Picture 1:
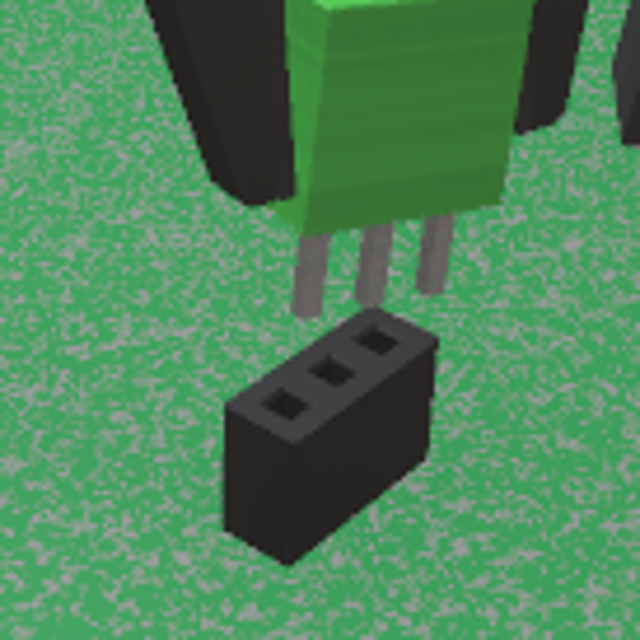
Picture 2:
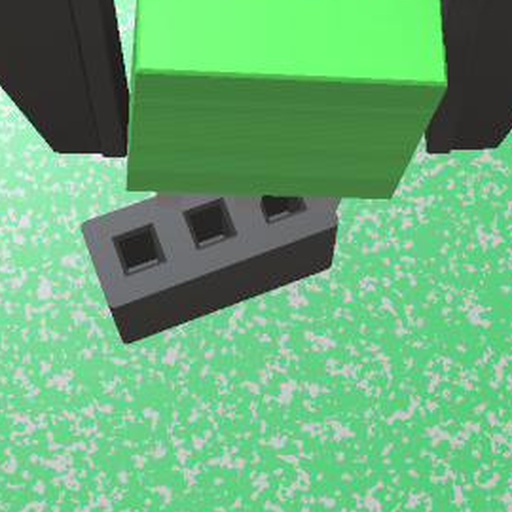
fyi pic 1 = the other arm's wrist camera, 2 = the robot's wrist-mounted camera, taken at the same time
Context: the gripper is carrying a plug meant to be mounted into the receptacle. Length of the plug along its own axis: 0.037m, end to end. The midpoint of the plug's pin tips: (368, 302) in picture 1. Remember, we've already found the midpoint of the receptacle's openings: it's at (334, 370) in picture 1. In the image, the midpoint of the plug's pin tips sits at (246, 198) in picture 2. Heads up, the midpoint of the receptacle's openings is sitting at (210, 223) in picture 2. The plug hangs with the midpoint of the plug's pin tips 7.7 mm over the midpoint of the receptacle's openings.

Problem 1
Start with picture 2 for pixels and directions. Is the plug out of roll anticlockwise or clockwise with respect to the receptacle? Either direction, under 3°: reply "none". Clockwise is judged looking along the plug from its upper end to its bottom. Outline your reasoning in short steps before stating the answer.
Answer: Across its bottom, its midline runs from (156, 196) to (335, 201)
Matched to the receptacle, that would run from (161, 225) to (328, 172)
So it's rolled about 21° clockwise
Final answer: Clockwise
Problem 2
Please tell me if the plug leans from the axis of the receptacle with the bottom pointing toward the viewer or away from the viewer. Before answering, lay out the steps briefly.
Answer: Bottom at (246, 198)
30 mm back along its center line: (283, 65)
If it were straight, that would be at (242, 86)
The difference has a component of 18.9 px away from the viewer
At about 10.97 px/mm, that's 18.9 / 10.97 = 1.7 mm
Its upper end leans asin(1.7 / 30) = 3° that way, so its bottom points toward the viewer
Final answer: Toward
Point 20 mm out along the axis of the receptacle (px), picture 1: (344, 215)
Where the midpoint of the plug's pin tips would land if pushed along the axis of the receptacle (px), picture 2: (247, 221)
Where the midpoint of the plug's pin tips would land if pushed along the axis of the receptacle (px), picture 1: (364, 359)
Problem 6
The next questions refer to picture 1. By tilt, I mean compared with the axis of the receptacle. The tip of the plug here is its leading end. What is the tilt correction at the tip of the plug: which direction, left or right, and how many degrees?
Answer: Right, 3°
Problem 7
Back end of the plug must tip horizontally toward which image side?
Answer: Left
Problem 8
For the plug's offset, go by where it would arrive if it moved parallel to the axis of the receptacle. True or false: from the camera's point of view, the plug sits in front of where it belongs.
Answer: False
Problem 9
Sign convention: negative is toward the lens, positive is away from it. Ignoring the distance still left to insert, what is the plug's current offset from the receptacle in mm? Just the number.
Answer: 2.4
